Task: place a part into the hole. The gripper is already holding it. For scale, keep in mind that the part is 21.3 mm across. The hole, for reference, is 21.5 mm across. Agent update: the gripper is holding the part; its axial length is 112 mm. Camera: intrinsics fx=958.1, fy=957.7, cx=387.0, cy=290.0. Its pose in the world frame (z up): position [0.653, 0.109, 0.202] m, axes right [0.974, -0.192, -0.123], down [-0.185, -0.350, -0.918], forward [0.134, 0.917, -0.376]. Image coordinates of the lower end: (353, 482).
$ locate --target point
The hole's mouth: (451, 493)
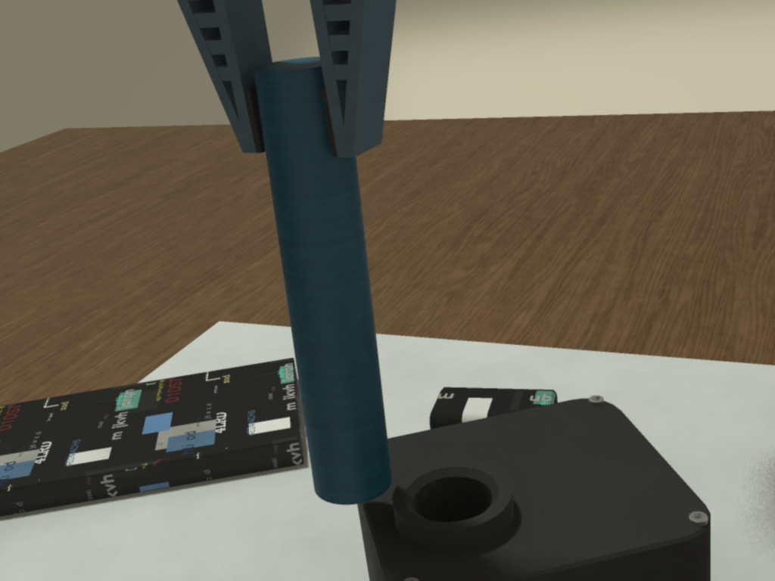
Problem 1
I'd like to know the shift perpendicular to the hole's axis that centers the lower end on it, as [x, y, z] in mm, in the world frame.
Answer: [25.3, -8.1, 0.0]
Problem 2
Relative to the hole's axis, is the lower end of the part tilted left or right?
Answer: Left
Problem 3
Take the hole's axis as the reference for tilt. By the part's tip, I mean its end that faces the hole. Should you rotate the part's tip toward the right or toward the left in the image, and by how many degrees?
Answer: Toward the right, 2°
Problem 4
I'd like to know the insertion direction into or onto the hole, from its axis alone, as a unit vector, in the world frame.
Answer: [0.00, 0.00, -1.00]
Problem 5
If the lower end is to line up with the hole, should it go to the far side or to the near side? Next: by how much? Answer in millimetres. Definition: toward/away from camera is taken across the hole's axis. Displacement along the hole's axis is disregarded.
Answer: 5 mm to the near side
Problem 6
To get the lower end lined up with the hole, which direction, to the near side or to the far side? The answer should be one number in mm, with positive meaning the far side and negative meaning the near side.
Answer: -5
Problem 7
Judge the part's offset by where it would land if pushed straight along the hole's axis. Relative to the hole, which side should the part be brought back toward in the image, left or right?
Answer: Right
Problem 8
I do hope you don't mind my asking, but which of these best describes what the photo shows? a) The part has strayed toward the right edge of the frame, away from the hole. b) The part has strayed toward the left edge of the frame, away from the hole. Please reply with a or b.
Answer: b
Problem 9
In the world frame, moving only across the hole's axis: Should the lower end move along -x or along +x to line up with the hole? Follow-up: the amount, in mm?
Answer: 25 mm +x
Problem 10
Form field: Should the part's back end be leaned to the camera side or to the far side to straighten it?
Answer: The back end should be leaned 2° to the camera side.
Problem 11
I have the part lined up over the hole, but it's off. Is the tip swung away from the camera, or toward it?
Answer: Toward the camera.
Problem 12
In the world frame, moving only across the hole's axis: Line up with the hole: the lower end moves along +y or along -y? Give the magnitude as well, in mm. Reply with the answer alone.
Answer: 8 mm -y
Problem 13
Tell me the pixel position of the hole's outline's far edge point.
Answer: (447, 471)
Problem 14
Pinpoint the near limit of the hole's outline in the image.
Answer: (457, 516)
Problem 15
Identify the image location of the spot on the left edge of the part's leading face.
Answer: (314, 487)
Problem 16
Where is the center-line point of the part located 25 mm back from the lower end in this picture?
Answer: (342, 400)
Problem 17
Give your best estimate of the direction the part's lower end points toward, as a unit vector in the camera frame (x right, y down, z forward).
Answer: [0.10, 0.93, 0.35]
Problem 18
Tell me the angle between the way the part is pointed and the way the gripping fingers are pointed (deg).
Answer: 4
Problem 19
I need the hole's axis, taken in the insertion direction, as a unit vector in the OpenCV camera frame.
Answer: [0.12, 0.92, 0.38]
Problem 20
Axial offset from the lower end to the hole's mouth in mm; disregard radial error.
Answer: 5 mm
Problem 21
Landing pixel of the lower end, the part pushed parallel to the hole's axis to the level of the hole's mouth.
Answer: (355, 496)
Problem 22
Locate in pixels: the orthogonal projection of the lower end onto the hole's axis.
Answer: (450, 478)
